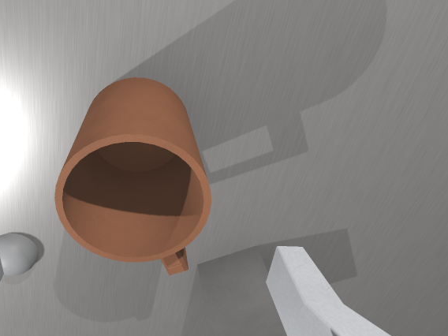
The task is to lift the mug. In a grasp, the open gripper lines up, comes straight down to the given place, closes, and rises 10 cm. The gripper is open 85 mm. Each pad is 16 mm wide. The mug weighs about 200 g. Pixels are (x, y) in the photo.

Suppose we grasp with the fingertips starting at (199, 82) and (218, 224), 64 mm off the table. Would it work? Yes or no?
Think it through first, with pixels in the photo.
Way in: clear.
The fingers overlap it by 26 mm from their tips.
They only catch its edge, so the first finger pushes it aside.
Answer: No
